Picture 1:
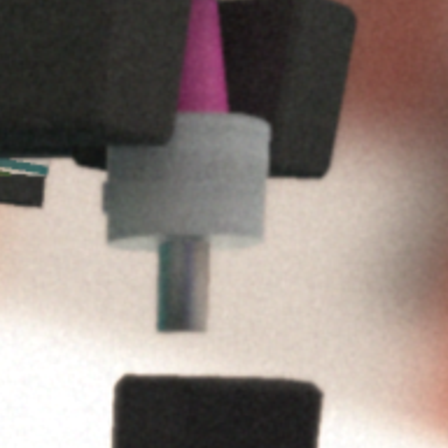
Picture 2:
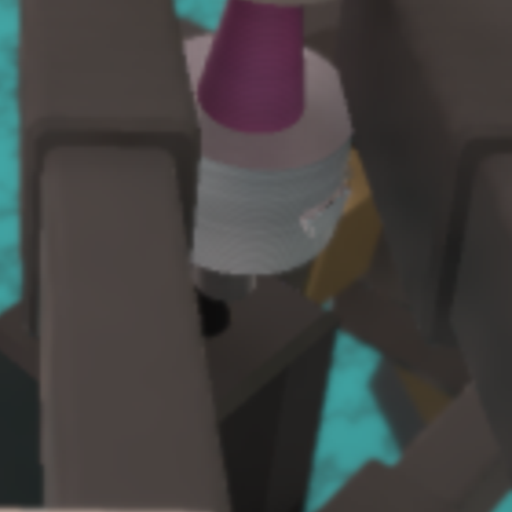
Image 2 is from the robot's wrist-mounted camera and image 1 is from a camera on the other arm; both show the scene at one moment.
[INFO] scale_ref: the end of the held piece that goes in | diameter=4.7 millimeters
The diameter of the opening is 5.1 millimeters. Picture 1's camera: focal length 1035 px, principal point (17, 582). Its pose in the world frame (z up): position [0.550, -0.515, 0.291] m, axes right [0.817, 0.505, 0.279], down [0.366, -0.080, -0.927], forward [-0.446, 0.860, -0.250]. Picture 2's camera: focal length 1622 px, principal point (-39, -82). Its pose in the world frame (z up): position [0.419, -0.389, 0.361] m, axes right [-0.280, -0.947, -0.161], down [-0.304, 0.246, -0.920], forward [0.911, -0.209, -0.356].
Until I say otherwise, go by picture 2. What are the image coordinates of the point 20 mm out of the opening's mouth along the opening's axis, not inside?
(220, 98)
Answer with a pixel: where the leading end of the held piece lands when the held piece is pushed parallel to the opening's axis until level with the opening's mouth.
(219, 315)
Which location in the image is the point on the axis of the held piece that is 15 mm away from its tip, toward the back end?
(247, 121)
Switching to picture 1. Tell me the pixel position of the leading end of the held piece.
(181, 333)
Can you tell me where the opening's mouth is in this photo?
(194, 376)
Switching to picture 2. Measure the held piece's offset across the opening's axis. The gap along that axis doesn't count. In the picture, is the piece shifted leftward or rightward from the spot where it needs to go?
It's shifted rightward.
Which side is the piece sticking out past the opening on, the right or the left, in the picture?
right
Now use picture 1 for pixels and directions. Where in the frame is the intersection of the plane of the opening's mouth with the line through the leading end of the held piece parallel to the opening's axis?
(178, 376)
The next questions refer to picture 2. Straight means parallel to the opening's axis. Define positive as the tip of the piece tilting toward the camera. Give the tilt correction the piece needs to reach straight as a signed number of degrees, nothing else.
2
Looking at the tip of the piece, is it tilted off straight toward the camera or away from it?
Away
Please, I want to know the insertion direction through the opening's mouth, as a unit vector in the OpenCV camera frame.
[0.00, 0.84, 0.54]
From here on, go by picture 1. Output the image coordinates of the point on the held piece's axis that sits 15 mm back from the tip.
(186, 157)
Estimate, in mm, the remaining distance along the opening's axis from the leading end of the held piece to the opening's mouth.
3.9 mm
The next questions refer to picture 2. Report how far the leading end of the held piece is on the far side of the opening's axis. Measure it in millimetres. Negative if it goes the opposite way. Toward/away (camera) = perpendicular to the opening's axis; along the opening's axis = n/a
-0.2
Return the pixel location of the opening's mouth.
(196, 310)
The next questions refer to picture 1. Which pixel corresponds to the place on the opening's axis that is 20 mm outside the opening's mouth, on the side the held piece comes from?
(209, 144)
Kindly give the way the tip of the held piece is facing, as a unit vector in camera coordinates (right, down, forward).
[0.00, 0.98, 0.20]
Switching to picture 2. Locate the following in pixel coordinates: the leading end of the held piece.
(223, 277)
